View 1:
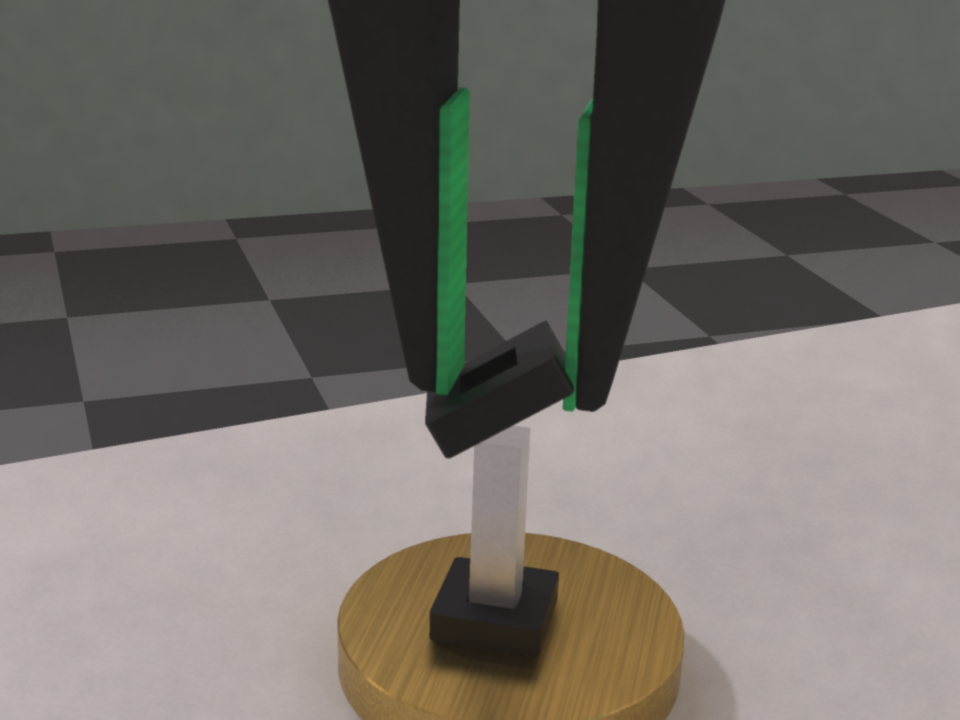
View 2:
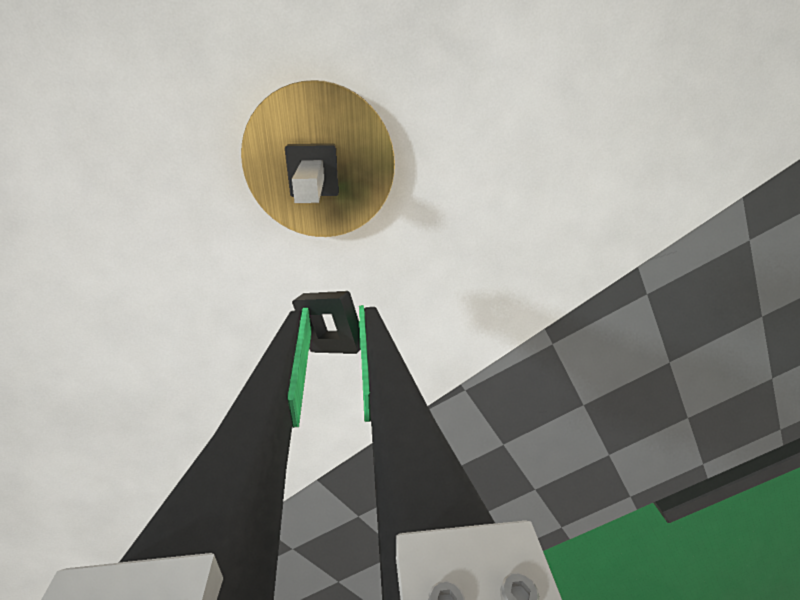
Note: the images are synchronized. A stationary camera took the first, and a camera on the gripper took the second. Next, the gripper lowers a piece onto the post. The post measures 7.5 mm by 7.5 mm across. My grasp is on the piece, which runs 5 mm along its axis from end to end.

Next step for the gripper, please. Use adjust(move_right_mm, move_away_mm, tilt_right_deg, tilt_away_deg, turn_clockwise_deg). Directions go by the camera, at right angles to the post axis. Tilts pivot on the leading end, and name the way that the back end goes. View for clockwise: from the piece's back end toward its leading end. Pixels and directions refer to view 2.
adjust(-14.5, -31.6, 30, -8, 15)
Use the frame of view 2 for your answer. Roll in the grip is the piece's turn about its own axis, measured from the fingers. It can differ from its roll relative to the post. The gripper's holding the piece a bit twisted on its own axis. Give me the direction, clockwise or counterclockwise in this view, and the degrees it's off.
Counterclockwise, 15.6°
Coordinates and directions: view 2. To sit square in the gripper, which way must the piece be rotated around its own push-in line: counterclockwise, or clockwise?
It must be rotated clockwise, by 15.6 degrees.
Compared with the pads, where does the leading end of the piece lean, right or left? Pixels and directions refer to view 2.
Right
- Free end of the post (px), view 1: [502, 434]
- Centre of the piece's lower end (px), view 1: [508, 405]
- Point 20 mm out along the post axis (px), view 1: [507, 317]
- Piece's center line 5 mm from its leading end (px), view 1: [489, 373]
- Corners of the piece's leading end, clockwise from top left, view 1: [446, 415], [565, 353], [576, 393], [445, 461]
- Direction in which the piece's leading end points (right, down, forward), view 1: [0.48, 0.84, 0.25]
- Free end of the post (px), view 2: [305, 191]
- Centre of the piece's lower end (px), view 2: [334, 318]
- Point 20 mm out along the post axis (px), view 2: [299, 209]
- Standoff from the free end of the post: 22 mm
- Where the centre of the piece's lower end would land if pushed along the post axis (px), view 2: [336, 287]
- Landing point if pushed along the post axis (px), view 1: [501, 548]
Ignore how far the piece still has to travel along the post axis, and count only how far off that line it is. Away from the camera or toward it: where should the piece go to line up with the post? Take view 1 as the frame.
Away from it
